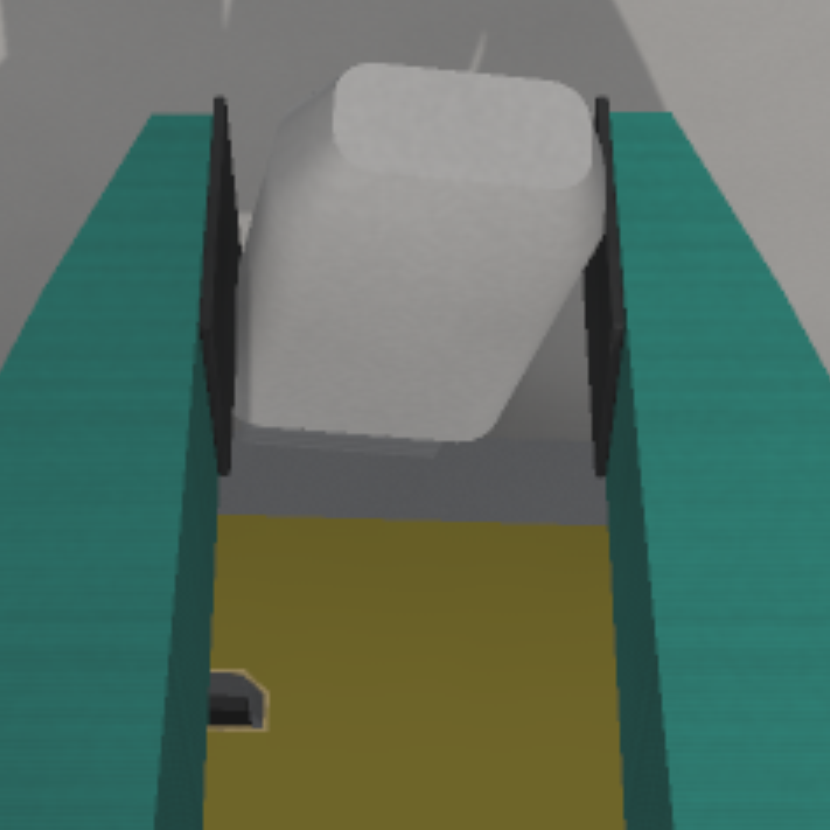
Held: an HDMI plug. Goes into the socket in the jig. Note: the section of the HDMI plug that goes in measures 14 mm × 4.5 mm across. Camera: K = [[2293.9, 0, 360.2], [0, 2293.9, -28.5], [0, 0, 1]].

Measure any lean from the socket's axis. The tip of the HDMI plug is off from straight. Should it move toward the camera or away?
toward
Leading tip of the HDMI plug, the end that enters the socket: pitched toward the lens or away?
Away
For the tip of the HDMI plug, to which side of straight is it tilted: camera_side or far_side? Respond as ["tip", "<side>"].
["tip", "far_side"]
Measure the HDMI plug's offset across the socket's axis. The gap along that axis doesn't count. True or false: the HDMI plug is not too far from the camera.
True
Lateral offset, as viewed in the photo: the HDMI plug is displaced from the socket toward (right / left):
Right
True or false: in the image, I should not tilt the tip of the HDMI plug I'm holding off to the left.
True
